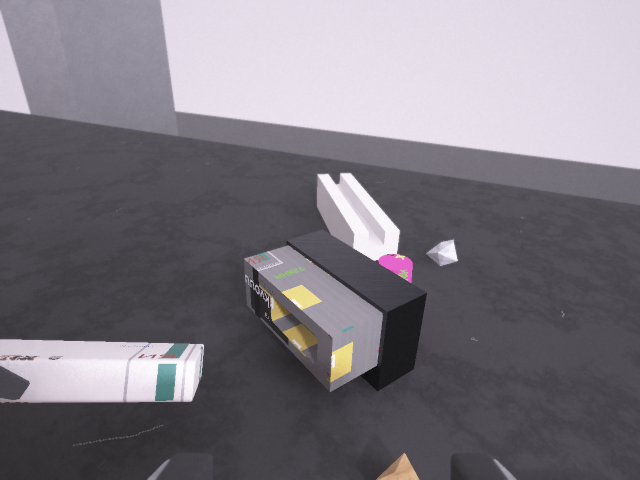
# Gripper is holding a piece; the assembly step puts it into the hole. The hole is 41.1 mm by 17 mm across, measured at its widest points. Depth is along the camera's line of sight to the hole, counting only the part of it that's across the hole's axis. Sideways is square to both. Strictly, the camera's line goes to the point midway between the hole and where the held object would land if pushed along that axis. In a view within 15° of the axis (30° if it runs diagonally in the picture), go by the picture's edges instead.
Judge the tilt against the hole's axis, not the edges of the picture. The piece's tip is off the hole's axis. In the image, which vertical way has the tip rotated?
Down

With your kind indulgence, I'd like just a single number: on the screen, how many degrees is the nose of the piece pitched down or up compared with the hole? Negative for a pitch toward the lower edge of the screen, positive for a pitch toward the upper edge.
-24.9°

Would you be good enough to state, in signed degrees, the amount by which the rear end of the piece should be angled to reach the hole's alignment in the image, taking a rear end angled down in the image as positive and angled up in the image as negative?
+24.9°

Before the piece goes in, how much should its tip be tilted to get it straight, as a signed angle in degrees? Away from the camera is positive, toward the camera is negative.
+16.3°

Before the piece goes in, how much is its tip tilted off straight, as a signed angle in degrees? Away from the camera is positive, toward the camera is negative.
-16.3°

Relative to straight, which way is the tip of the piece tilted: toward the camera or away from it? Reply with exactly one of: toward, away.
toward
